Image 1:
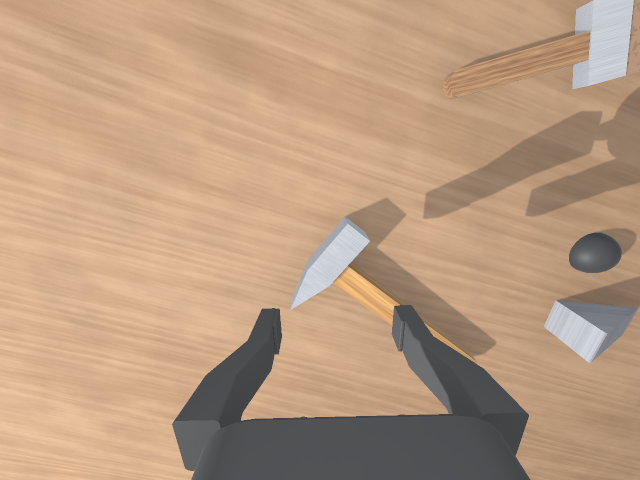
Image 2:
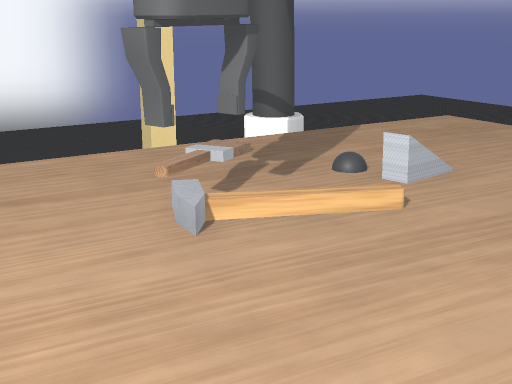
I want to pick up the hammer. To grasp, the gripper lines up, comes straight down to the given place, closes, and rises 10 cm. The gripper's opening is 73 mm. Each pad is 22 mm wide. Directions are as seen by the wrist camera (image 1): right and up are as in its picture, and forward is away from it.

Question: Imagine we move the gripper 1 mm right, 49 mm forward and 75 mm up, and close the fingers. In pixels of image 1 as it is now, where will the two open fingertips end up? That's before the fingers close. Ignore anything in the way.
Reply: (290, 214) and (377, 212)

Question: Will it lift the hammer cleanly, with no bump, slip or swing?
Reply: No
